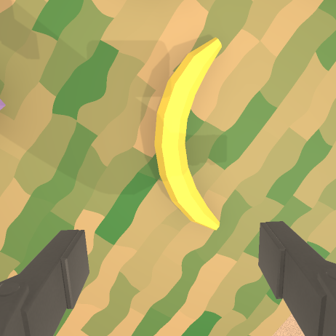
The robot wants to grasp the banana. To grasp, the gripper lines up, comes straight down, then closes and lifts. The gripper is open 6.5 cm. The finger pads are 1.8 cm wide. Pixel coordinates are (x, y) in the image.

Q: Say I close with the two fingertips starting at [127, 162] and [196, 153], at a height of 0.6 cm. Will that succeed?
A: Yes.
